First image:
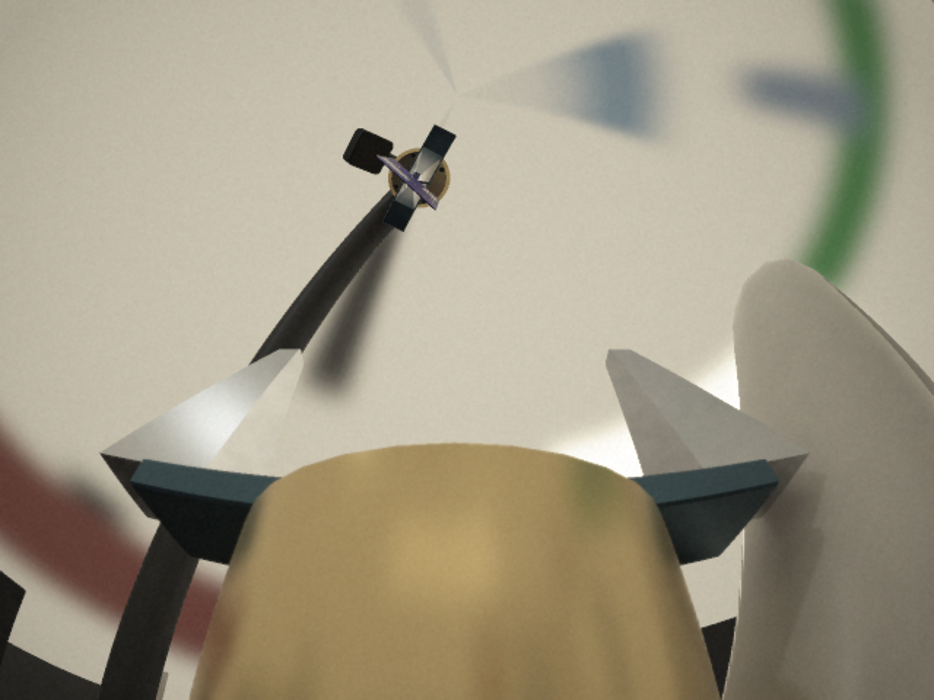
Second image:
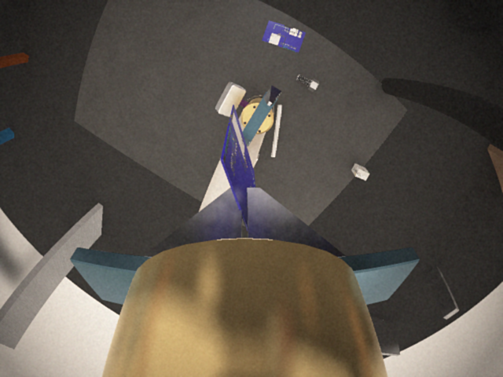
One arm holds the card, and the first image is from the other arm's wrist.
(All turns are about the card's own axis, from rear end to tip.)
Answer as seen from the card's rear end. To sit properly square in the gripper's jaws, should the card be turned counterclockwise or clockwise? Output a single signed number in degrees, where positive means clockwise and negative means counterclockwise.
15.6
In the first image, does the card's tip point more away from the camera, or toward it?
toward
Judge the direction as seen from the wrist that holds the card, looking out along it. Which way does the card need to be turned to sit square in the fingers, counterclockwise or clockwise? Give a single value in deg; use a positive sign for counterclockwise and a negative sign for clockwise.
-15.6
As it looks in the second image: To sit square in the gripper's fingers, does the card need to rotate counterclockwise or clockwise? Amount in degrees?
clockwise, 15.6 degrees
